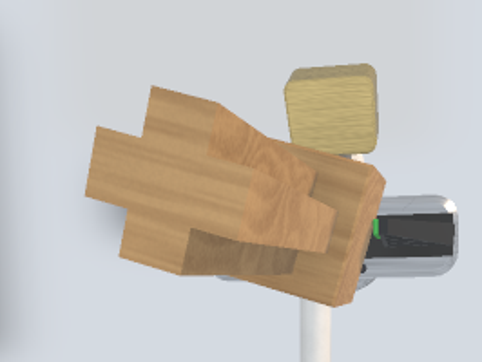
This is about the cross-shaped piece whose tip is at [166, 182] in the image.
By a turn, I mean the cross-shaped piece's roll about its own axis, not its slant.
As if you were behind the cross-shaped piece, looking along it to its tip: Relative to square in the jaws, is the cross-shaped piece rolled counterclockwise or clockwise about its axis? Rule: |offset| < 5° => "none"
Counterclockwise

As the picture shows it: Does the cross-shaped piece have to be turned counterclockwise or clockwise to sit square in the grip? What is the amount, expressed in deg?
Counterclockwise, 17°
